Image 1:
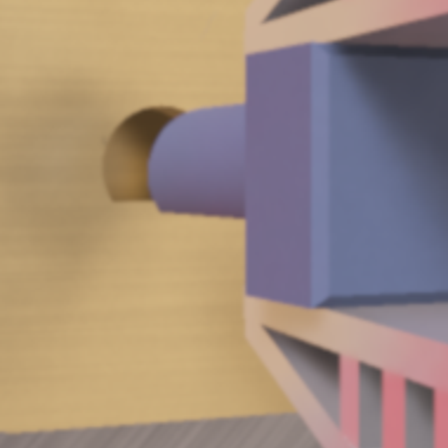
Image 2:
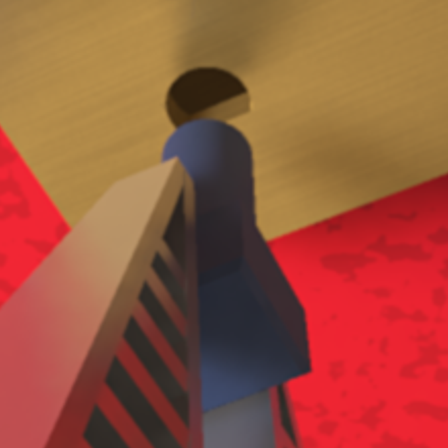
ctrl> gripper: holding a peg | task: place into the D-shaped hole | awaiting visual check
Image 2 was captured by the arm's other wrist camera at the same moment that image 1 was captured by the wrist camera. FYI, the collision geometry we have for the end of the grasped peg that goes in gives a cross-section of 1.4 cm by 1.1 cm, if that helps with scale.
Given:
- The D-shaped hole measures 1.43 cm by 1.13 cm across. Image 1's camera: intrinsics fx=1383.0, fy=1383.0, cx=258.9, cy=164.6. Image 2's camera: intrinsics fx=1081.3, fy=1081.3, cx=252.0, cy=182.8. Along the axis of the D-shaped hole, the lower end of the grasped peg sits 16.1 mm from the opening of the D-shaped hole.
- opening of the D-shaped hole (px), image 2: [208, 105]
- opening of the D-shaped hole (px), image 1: [162, 167]
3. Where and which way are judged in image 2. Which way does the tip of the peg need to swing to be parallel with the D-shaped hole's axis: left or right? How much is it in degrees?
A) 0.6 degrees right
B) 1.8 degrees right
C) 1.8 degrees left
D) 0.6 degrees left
B
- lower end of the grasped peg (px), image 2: [207, 159]
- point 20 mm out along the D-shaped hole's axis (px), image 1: [222, 167]
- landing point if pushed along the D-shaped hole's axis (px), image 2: [211, 107]
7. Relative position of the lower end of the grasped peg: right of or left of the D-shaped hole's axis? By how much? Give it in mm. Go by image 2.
right, 1 mm
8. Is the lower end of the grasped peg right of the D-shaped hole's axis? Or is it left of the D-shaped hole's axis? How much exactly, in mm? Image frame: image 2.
right, 1 mm
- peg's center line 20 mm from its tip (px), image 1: [293, 174]
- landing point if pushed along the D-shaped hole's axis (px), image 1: [164, 173]
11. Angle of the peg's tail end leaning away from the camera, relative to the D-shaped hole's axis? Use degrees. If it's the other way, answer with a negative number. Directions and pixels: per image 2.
-1.3
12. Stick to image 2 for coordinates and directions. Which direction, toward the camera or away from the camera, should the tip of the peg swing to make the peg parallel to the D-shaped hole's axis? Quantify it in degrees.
toward, 1.3 degrees
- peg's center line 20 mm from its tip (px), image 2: [206, 232]
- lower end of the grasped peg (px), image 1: [211, 173]
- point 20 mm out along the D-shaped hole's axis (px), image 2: [202, 169]
